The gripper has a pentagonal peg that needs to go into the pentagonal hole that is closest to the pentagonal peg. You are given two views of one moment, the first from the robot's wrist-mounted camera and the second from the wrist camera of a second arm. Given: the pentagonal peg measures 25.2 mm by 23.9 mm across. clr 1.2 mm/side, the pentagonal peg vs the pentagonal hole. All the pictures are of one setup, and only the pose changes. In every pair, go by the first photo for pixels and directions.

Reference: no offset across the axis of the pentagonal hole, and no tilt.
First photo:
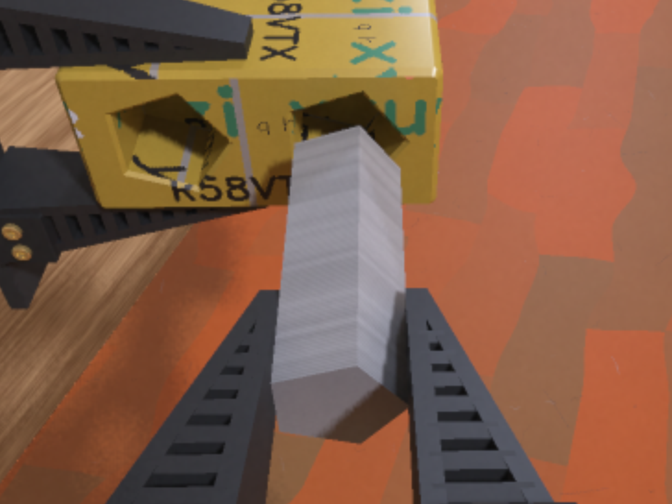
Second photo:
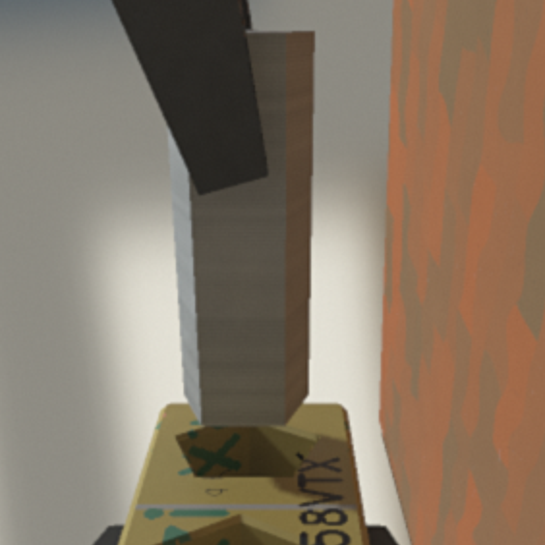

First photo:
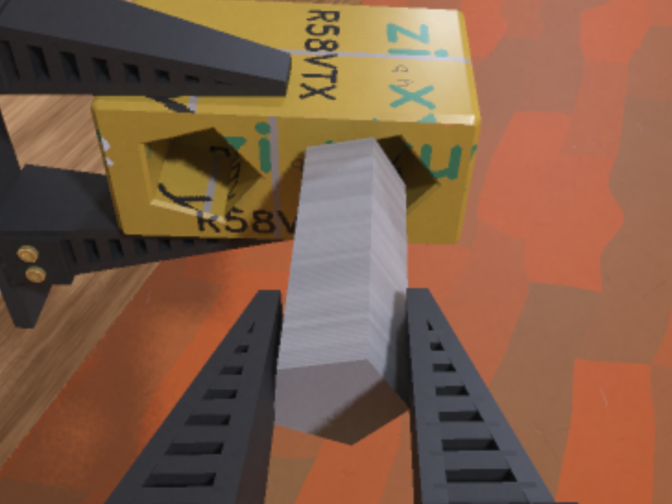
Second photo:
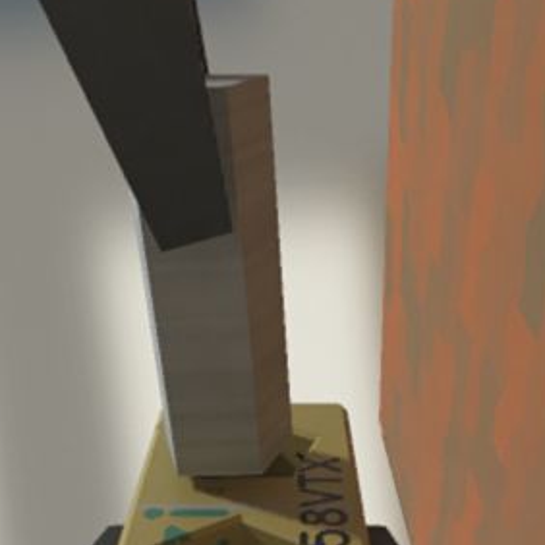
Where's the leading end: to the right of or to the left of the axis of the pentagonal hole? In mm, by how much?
Left, 6.2 mm
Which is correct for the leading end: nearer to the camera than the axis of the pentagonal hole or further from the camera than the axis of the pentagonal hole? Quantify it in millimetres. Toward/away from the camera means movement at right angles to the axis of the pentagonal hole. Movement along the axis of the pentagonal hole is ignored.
Nearer, 3.8 mm
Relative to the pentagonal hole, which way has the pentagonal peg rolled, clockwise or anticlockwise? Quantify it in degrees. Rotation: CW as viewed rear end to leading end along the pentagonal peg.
Clockwise, 4 degrees
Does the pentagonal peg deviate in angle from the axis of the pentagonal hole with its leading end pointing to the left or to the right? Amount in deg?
Right, 1 degree
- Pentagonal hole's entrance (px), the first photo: (376, 183)
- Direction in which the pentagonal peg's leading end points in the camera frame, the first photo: [0.01, -0.67, 0.75]
